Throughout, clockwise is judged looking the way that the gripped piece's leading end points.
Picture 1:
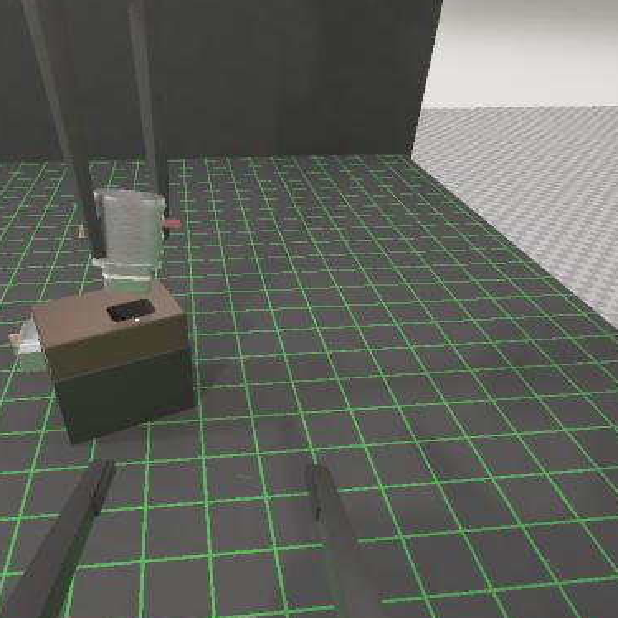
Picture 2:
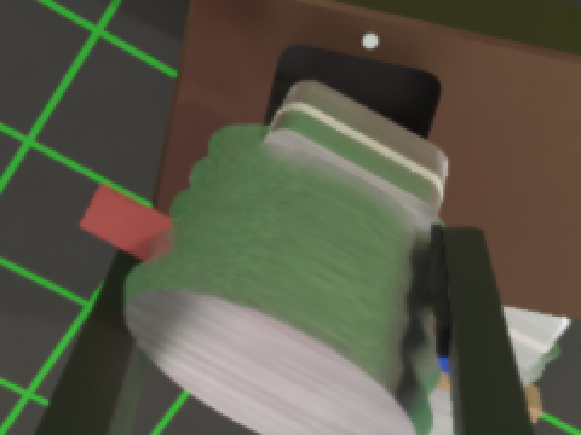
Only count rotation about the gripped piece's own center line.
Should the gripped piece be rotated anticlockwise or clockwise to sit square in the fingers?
Anticlockwise
